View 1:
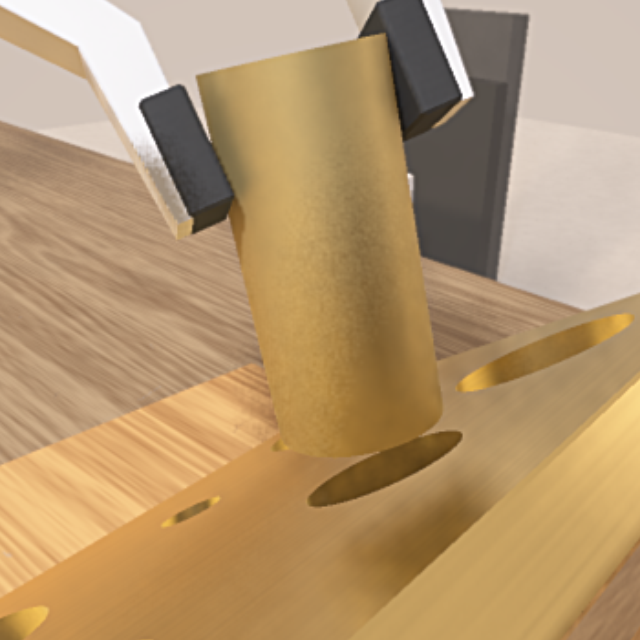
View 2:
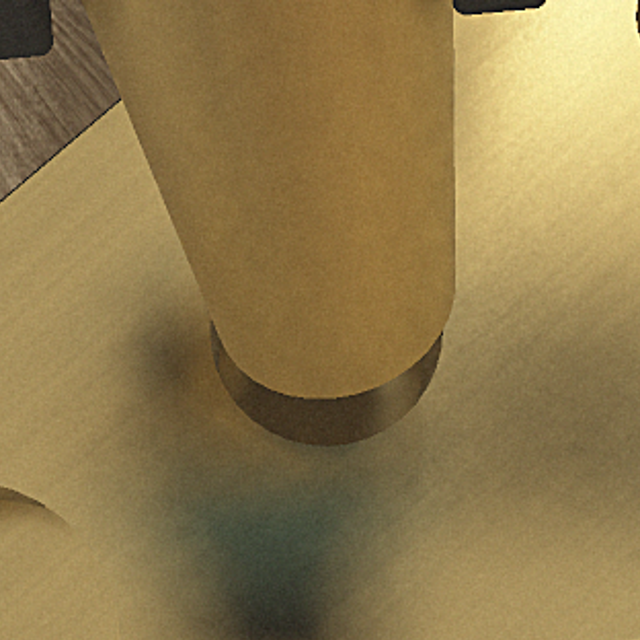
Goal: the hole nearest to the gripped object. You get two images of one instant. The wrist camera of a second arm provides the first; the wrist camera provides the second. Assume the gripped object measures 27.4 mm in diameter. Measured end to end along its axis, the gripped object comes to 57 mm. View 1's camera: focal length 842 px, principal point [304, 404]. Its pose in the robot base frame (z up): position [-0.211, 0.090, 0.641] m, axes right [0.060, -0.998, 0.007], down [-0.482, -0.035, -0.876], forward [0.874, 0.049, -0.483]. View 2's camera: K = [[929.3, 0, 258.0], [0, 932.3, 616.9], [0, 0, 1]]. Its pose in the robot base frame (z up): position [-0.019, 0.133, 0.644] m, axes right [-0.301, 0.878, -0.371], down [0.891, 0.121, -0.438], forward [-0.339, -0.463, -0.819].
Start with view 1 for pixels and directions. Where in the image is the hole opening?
[383, 467]
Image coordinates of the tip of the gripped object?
[361, 418]
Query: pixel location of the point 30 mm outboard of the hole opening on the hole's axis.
[309, 304]
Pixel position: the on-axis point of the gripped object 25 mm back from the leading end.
[332, 273]
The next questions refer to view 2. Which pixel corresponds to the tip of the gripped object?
[332, 291]
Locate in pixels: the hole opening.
[326, 329]
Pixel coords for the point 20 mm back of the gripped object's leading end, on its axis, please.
[304, 154]
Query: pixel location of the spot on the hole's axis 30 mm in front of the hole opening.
[343, 220]
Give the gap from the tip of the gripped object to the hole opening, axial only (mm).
9
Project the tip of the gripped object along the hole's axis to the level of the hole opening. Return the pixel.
[327, 320]
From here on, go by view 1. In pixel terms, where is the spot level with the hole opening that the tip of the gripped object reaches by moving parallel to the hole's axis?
[383, 468]
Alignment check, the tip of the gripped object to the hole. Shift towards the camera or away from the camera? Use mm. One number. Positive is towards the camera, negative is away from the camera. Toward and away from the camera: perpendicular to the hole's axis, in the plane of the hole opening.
-1
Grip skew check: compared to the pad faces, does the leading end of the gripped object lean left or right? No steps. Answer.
Left
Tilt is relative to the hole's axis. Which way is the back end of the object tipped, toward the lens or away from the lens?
Toward the lens
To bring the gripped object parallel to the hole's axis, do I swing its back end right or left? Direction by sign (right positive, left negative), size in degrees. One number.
-12
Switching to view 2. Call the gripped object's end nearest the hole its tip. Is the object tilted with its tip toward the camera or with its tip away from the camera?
It's tilted 15° with its tip toward the camera.
